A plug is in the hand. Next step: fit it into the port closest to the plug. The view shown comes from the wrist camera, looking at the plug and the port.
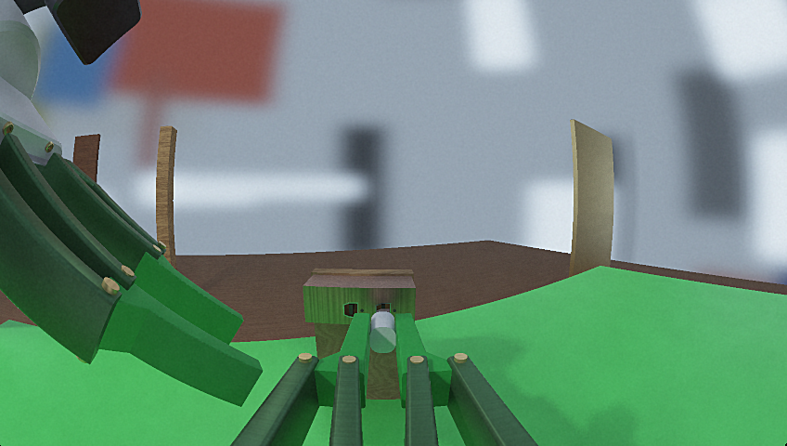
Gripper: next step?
It's lined up and straight, so slide it straight in.

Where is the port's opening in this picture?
(383, 310)

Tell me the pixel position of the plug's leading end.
(382, 315)

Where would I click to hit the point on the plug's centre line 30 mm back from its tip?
(382, 339)

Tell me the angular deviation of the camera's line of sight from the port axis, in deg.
22 degrees

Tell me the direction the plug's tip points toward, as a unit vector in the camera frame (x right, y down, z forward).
[-0.03, -0.04, 1.00]

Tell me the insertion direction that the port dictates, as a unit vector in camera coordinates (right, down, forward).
[-0.03, -0.04, 1.00]

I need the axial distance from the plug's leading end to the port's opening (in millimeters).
6.6 mm

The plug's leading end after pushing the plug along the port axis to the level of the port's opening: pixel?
(382, 310)

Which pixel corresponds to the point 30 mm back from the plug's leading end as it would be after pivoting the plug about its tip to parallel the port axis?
(382, 338)
